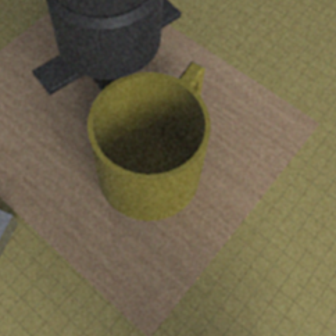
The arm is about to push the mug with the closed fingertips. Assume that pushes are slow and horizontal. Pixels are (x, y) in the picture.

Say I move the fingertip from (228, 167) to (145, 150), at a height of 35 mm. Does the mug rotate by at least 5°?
Yes.
